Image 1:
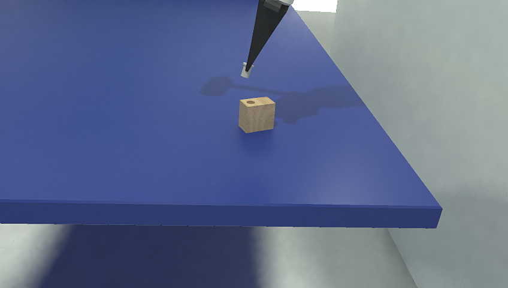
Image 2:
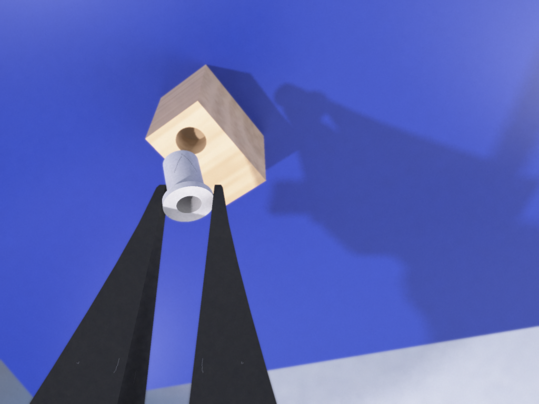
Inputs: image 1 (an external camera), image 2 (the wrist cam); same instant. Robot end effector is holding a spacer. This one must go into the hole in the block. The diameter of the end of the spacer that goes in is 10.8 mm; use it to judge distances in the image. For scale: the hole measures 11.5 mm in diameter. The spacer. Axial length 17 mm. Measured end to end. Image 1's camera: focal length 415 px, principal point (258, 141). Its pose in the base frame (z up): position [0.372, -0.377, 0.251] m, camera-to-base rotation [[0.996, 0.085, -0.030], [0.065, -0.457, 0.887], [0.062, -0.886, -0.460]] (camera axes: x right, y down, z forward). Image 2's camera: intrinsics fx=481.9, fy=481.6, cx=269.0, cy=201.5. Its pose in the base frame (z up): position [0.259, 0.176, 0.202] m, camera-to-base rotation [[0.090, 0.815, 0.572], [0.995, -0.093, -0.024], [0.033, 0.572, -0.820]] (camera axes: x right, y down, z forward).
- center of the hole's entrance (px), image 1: (250, 102)
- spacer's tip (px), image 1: (244, 76)
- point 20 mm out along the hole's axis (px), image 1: (251, 88)
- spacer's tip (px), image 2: (180, 163)
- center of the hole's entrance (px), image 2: (191, 140)
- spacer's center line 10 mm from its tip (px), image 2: (185, 186)
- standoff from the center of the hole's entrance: 35 mm
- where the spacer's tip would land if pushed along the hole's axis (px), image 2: (192, 115)
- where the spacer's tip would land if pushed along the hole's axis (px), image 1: (243, 101)
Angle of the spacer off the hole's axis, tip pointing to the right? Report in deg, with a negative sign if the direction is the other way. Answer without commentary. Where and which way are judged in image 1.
-15
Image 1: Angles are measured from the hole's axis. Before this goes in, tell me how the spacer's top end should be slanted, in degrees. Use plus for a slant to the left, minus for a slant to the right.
+15°
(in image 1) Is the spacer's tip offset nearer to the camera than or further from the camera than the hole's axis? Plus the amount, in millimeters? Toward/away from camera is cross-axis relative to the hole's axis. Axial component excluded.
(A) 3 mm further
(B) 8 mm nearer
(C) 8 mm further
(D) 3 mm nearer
A
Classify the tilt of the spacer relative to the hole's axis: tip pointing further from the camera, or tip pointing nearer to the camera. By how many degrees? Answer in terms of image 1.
11° nearer
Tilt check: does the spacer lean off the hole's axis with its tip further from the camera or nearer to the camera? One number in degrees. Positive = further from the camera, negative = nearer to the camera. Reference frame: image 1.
-11
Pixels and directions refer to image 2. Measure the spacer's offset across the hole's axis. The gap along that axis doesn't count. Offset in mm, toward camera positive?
10 mm
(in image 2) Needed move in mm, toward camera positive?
-10 mm
